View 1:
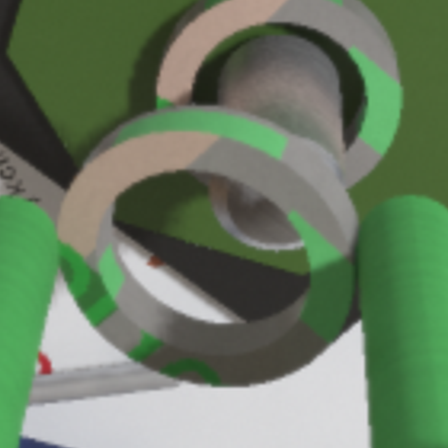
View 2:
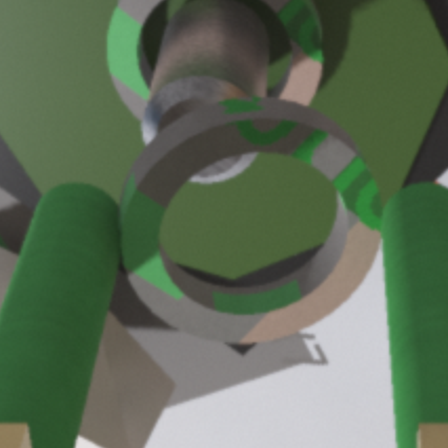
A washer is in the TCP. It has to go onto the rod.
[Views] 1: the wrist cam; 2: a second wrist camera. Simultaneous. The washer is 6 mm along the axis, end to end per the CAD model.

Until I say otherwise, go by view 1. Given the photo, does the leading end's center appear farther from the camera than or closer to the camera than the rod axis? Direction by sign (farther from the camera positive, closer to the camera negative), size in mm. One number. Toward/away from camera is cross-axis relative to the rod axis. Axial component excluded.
-3
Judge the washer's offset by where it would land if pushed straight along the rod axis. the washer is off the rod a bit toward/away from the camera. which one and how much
toward, 3 mm
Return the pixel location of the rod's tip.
(277, 202)
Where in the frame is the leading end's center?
(215, 235)
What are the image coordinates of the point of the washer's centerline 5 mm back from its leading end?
(203, 262)
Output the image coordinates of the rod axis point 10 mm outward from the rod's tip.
(277, 251)
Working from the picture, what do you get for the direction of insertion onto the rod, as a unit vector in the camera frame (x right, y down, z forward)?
[0.00, -0.53, 0.85]
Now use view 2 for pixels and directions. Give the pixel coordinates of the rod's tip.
(201, 138)
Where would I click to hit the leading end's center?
(247, 211)
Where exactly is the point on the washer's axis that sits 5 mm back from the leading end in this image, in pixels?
(253, 233)
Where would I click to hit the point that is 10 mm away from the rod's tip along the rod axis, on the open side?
(194, 178)
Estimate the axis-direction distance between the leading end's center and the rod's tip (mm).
12
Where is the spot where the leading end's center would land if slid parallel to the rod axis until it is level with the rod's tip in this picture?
(252, 160)
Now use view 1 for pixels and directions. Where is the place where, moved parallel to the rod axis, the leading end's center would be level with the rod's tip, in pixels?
(219, 176)
